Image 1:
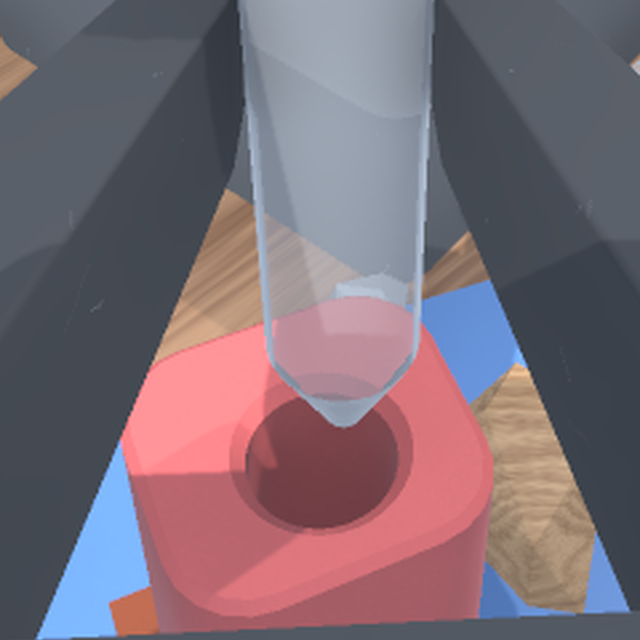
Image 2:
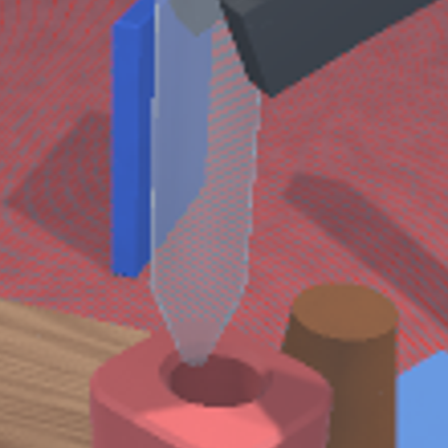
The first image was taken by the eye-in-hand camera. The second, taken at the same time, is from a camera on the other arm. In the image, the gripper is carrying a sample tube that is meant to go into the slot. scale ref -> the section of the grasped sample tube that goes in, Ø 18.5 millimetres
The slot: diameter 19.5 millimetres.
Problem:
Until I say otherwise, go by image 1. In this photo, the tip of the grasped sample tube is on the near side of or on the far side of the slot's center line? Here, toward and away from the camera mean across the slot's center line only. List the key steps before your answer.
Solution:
Image 1: tip at (344, 411), slot at (321, 450)
Image 2: tip at (193, 359), slot at (216, 374)
Let g be the gap along the axis, d the offset away from image 1's camera, and s the offset to the right in image 1
s ≈ 2.9 mm
In image 1 it looks 4.6 mm out along the axis: 0.52 g + 0.86 d - 0.01 s = 4.6
In image 2 it looks 2.6 mm out along the axis: 0.83 g - 0.29 d + 0.47 s = 2.6
Solving: g = 2.8 mm, d = 3.7 mm
Answer: Far side
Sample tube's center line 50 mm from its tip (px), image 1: (339, 146)
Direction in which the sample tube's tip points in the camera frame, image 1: [-0.05, 0.72, 0.69]
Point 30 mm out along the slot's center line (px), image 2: (225, 236)
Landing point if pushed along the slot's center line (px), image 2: (193, 370)
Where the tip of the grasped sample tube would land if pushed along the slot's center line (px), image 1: (344, 423)
